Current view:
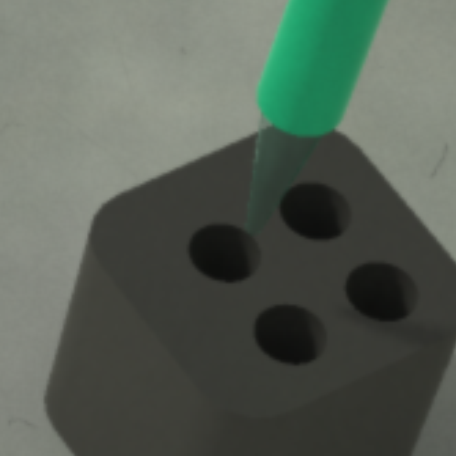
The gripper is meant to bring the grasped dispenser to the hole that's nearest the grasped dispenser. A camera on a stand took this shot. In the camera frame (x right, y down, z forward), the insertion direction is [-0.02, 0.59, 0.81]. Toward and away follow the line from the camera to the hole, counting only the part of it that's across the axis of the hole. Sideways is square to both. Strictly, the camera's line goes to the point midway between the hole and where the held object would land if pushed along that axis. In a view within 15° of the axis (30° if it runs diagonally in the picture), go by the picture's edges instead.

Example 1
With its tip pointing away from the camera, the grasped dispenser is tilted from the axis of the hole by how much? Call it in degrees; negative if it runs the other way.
-1
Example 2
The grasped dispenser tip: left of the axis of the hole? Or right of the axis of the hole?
Right
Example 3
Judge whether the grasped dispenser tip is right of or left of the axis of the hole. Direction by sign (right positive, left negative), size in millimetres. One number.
3.0
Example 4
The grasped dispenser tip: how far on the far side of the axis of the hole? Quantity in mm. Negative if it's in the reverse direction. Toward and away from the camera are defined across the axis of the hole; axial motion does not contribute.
-3.6
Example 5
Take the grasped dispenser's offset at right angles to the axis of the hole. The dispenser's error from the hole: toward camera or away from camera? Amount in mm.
Toward camera, 3.6 mm.
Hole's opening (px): [224, 252]
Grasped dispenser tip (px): [252, 230]
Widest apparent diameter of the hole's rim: 74 px
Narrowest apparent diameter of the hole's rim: 57 px
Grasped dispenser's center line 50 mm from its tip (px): [330, 20]
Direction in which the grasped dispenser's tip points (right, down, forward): [-0.05, 0.60, 0.80]
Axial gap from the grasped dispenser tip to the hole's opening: 12.0 mm
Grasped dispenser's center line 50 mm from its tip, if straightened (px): [320, 22]
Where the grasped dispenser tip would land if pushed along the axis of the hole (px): [237, 276]
